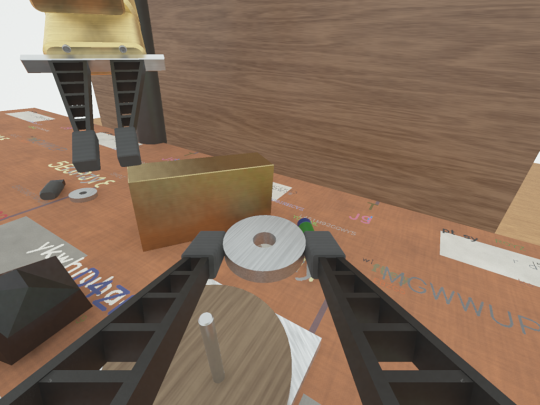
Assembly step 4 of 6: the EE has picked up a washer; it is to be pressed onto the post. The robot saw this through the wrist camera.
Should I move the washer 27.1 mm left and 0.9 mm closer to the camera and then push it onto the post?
Yes. It's already straight, so go ahead.

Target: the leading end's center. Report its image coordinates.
(264, 251)

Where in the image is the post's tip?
(205, 318)

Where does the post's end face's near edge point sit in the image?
(205, 323)

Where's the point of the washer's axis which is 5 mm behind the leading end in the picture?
(264, 242)

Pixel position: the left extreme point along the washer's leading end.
(224, 257)

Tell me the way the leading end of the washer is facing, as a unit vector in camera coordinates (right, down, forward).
[0.00, 0.83, 0.55]

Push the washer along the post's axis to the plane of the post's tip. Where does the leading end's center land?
(265, 305)

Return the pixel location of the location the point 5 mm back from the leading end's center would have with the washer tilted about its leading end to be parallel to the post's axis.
(264, 242)
